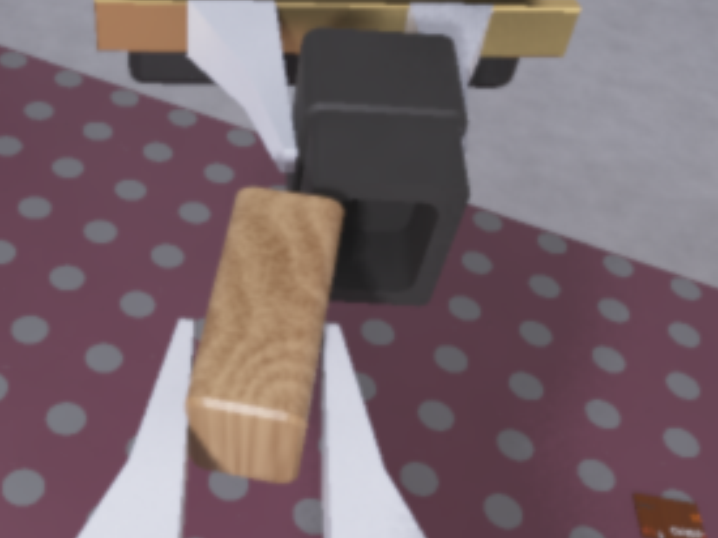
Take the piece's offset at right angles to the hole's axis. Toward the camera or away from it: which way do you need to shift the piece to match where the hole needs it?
Away

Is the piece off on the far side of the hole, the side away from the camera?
No

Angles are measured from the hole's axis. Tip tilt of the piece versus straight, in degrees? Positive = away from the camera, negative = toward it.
-2°

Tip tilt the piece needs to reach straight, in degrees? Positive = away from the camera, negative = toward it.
+2°

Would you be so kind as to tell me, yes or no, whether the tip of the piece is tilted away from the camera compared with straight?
No

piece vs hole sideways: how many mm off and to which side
15.1 mm, left

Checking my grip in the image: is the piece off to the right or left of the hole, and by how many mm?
Left, 15.1 mm

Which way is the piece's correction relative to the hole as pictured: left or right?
Right

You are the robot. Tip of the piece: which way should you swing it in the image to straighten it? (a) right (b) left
b
